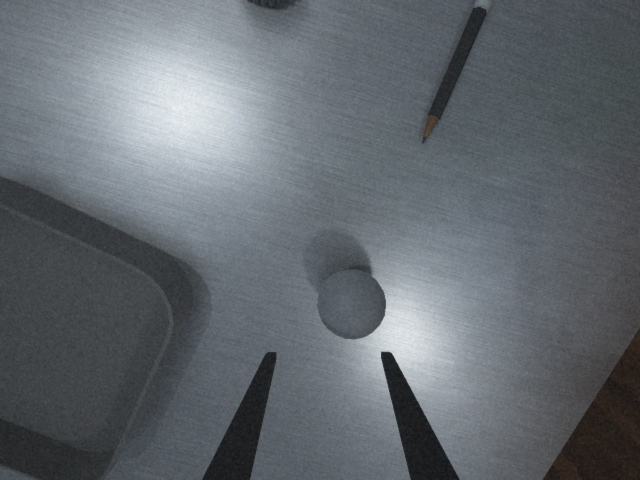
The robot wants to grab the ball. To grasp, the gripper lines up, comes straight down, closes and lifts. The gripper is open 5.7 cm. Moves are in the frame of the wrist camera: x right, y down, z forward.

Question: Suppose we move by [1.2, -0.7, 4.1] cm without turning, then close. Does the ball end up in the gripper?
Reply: No.

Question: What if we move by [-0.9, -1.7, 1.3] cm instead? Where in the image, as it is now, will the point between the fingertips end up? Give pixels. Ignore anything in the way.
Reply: [312, 316]

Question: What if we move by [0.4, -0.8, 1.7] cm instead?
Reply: [335, 330]

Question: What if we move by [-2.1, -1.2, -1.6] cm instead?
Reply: [287, 343]

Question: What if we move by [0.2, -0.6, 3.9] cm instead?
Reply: [329, 324]

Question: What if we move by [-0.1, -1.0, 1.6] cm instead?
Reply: [326, 328]

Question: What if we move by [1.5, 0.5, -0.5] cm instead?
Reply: [356, 367]

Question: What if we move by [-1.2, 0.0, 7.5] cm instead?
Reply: [311, 319]

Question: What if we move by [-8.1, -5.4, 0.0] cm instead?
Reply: [179, 255]
